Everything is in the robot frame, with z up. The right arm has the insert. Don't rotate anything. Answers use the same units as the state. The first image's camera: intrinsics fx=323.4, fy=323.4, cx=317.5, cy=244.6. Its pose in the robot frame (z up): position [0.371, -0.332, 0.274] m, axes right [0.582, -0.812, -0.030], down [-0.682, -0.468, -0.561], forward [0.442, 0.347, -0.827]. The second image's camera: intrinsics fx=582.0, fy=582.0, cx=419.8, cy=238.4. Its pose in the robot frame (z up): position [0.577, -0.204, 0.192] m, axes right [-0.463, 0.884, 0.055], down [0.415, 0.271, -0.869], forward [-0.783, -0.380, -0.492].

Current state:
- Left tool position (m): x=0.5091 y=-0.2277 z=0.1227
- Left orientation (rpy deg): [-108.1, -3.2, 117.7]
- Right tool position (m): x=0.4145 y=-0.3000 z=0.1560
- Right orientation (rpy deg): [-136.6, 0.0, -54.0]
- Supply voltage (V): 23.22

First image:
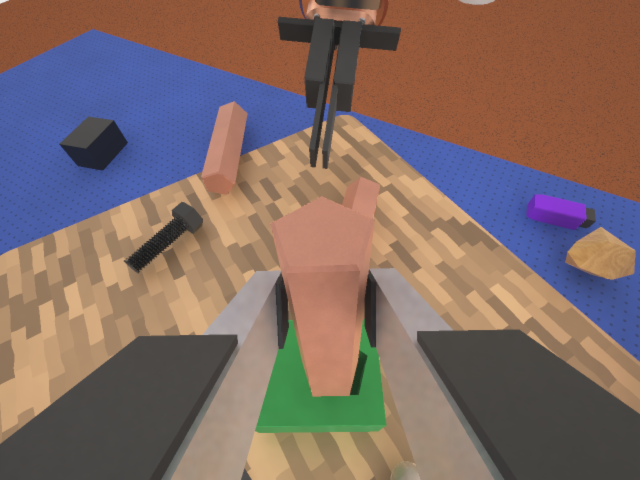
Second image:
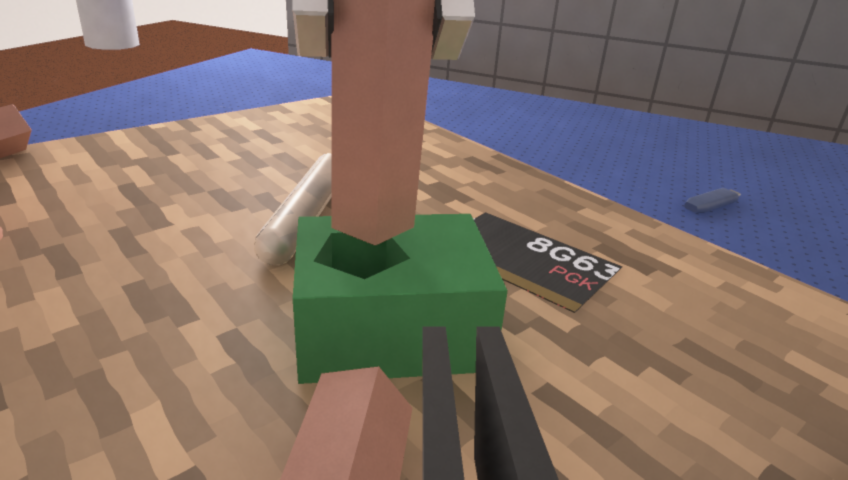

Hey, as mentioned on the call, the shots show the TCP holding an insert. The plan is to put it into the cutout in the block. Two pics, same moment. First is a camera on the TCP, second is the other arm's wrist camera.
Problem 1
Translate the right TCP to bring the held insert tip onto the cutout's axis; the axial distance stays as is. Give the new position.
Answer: x=0.4211 y=-0.3006 z=0.1560
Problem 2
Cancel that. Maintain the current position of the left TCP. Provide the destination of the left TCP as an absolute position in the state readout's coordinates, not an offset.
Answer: x=0.5091 y=-0.2277 z=0.1227
